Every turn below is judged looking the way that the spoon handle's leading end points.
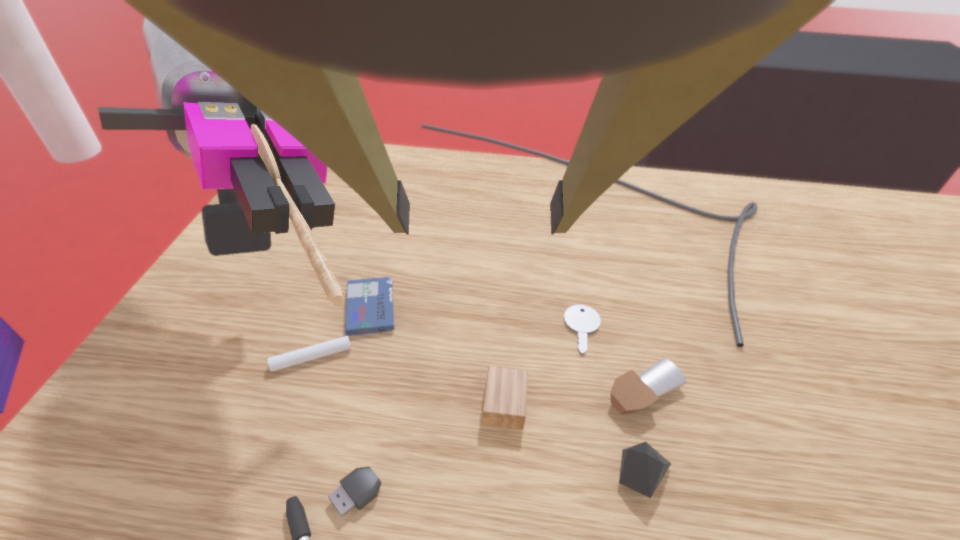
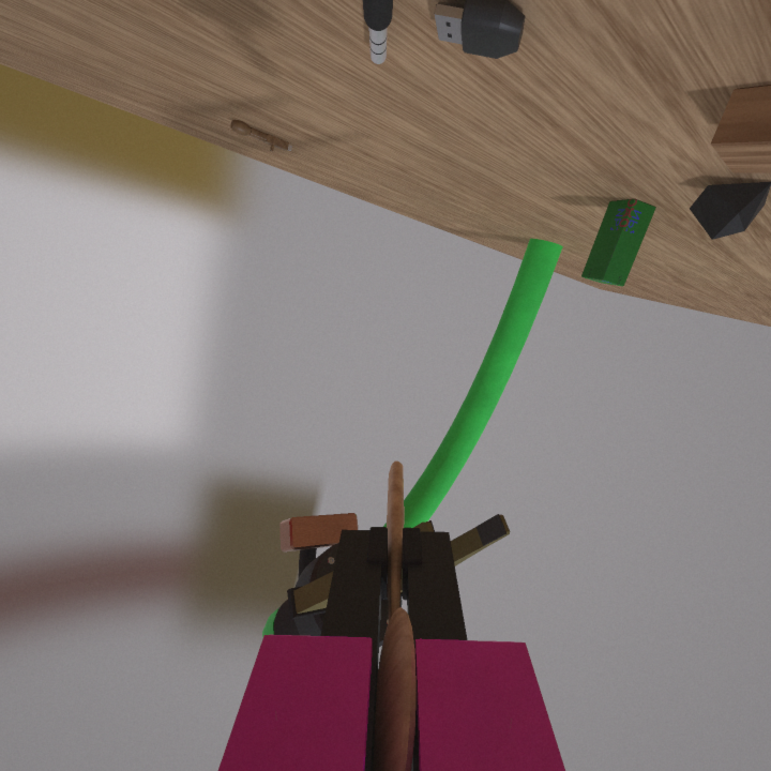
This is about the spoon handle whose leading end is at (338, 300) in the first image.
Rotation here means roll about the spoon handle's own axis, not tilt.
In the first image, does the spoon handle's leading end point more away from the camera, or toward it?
Toward
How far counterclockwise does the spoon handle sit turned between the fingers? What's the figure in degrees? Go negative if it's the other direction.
-15
